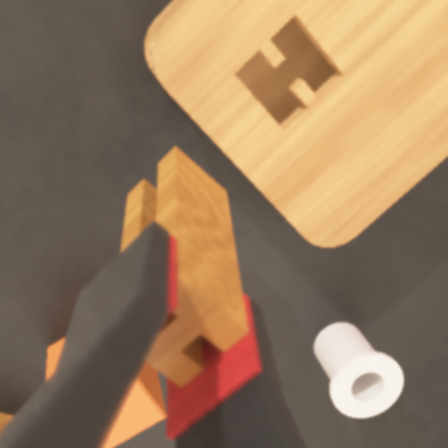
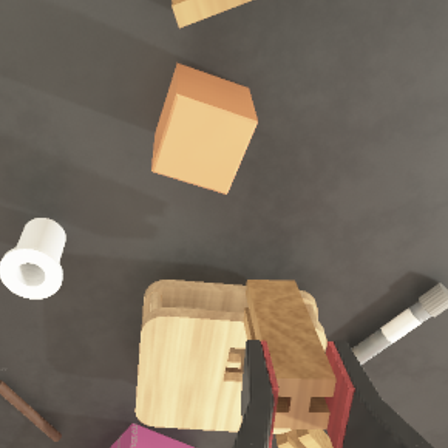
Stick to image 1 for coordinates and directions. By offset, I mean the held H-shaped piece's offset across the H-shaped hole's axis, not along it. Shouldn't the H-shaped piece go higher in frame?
Yes
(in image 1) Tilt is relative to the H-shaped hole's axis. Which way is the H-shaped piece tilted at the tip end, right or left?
Right
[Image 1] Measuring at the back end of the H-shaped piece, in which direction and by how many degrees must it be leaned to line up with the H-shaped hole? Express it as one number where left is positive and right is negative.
-7°
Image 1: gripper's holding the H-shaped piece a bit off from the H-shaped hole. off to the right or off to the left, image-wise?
to the left
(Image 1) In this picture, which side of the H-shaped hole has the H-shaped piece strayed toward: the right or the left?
It has strayed toward the left.
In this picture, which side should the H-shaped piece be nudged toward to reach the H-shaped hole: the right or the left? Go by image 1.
It should be nudged toward the right.
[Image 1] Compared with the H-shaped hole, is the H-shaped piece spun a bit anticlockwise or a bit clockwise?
anticlockwise
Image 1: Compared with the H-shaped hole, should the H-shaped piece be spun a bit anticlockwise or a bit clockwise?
clockwise
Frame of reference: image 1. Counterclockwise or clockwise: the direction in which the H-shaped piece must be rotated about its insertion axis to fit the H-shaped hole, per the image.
clockwise
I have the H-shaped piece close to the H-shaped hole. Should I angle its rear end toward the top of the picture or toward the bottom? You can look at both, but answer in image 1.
Top
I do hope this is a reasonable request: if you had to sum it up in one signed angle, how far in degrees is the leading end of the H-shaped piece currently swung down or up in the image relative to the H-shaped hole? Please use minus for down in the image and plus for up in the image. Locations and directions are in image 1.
+8°
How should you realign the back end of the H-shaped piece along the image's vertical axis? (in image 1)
Tilt it up
